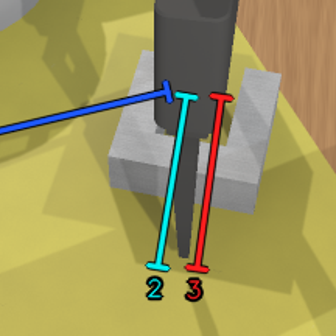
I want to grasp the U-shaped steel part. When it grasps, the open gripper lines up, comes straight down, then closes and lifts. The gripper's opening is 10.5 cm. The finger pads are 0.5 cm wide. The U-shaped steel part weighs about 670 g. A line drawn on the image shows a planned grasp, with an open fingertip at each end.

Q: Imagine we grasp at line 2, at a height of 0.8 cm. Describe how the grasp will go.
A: It's held firmly, and lifts cleanly.
